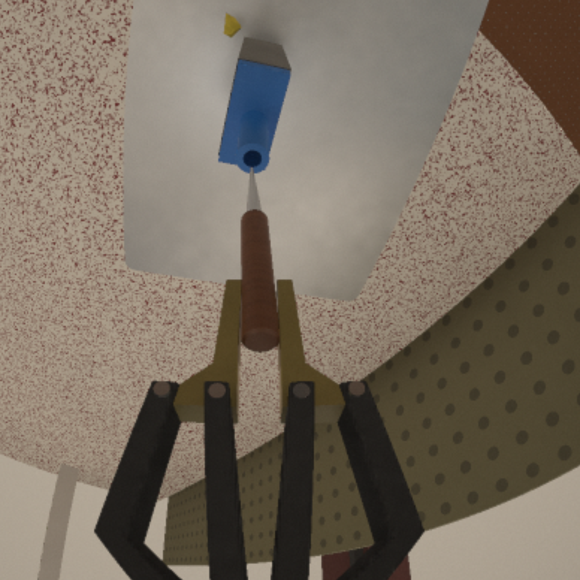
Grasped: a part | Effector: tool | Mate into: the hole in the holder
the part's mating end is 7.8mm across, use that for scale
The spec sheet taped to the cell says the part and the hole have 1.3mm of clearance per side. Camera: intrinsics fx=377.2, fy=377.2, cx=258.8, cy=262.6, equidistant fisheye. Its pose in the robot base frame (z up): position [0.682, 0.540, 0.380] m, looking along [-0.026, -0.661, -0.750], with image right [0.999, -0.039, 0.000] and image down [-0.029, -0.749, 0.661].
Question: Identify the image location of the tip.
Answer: (251, 168)
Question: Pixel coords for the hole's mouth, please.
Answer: (252, 158)
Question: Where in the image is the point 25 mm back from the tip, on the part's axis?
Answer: (252, 190)
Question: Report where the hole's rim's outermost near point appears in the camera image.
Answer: (252, 150)
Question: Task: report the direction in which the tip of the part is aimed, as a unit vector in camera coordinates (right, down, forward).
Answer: [-0.04, -0.64, 0.77]
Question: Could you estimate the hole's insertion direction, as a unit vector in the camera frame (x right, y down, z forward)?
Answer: [0.00, -0.66, 0.75]
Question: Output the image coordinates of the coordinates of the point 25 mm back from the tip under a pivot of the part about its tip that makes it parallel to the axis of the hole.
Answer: (250, 191)
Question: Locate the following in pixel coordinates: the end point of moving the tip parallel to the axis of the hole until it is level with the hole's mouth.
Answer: (251, 165)
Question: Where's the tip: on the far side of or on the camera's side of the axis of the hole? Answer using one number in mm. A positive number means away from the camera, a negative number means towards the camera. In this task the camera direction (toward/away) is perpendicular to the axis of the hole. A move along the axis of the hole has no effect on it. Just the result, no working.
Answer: 3.9
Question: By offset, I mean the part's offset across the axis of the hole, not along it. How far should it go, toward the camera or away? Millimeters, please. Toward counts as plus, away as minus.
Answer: +3.9 mm
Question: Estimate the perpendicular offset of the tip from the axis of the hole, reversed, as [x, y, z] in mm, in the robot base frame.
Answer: [0.5, 3.8, 0.0]
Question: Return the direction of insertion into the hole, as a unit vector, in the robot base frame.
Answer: [0.00, 0.00, -1.00]
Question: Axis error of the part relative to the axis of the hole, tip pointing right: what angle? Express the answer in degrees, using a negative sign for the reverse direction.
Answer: -2
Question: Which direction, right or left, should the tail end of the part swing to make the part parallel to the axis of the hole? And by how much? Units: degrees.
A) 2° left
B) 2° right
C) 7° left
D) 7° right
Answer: A
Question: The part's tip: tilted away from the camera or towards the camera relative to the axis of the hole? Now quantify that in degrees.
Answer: 1° away
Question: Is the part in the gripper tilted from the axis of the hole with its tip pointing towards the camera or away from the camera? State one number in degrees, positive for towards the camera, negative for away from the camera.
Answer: -1
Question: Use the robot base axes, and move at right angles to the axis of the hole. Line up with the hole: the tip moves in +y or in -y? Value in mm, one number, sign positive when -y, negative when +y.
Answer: -3.8
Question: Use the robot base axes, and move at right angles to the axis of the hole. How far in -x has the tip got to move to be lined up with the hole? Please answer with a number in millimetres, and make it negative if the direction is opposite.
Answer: -0.5
